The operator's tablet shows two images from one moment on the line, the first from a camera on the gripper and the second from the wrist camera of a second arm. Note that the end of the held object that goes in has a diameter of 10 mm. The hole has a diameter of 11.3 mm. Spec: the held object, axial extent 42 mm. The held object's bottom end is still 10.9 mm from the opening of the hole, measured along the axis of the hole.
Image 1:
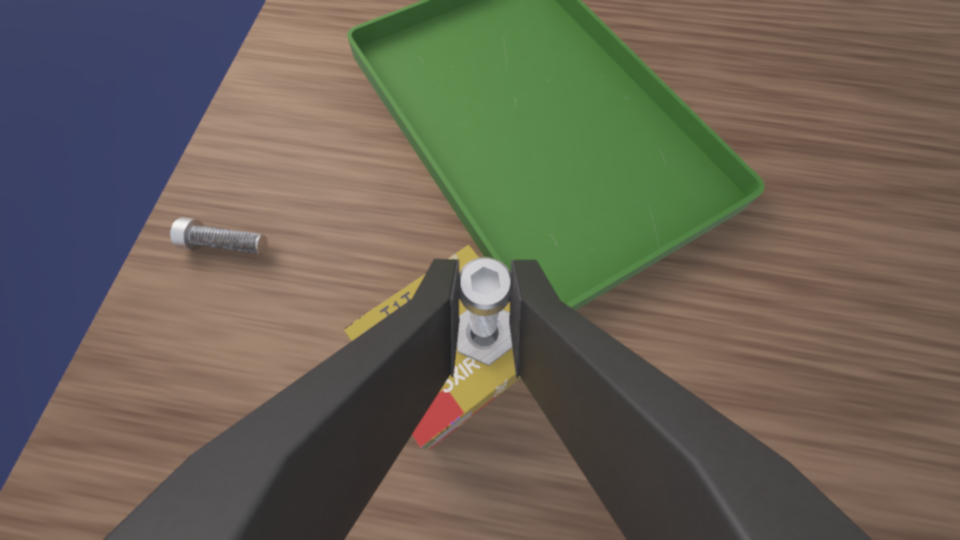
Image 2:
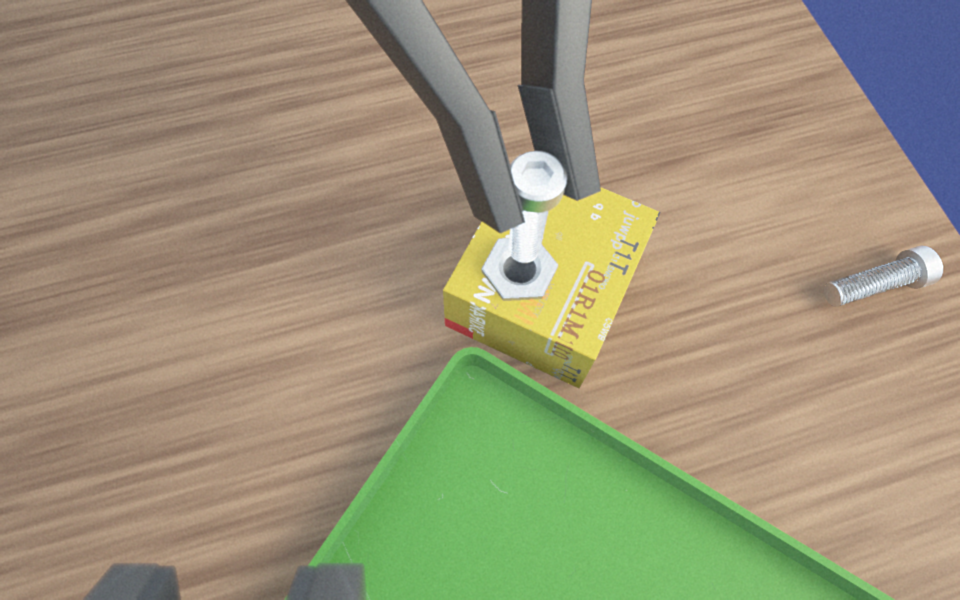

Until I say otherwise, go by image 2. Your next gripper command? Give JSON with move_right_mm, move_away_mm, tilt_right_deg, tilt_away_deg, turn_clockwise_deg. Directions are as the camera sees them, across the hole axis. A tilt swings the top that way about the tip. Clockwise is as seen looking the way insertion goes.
{"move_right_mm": -0.2, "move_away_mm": -0.5, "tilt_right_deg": 0, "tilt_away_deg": 0, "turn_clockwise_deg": 0}

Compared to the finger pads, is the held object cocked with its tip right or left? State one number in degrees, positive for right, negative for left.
0
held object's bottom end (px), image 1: (483, 324)
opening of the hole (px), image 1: (484, 331)
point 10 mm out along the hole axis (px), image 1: (484, 324)
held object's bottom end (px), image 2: (523, 249)
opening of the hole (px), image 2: (520, 266)
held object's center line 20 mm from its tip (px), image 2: (529, 217)
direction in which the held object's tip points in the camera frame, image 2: [-0.03, 0.41, 0.91]
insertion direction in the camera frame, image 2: [-0.03, 0.41, 0.91]
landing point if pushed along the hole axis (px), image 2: (521, 265)
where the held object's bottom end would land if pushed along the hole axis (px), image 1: (483, 332)
